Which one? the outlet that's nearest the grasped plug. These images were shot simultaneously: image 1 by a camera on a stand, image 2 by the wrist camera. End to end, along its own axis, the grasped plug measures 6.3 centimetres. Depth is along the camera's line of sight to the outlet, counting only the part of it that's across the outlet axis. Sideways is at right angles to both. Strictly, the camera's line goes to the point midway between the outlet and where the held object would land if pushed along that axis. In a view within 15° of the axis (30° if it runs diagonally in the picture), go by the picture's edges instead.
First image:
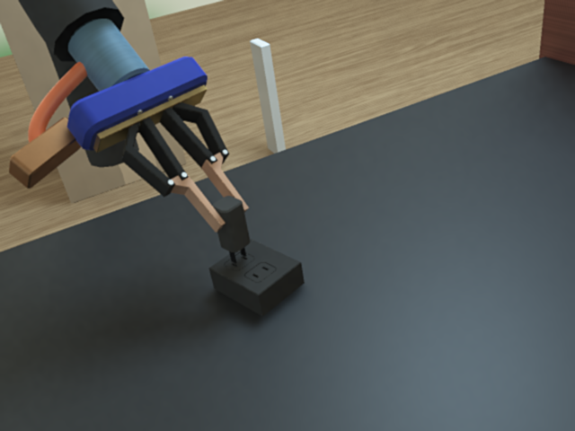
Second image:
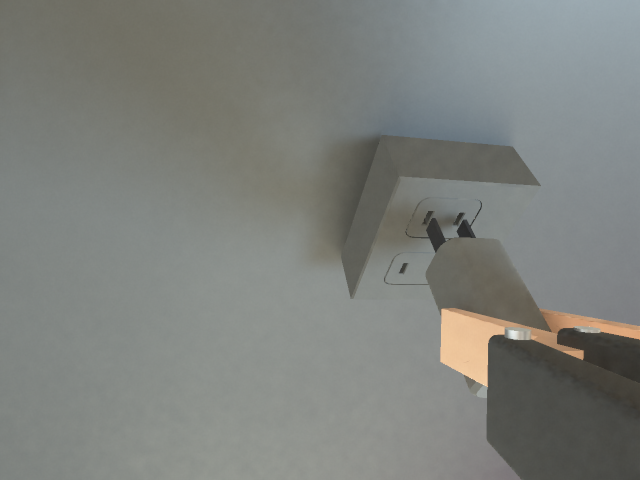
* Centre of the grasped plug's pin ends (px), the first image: (239, 259)
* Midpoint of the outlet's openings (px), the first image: (239, 261)
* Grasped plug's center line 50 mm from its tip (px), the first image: (229, 215)
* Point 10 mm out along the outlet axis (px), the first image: (237, 252)
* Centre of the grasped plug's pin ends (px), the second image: (445, 224)
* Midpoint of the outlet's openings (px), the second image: (443, 219)
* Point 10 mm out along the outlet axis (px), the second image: (452, 238)
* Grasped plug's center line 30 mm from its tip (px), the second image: (475, 287)
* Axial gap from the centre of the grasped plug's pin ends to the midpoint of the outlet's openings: 2.7 mm
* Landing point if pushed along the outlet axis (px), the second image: (443, 219)
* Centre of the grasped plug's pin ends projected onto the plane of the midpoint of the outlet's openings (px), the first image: (239, 261)
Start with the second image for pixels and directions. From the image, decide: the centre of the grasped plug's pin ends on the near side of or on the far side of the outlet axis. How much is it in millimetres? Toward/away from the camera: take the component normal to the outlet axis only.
Far side, 0.1 mm
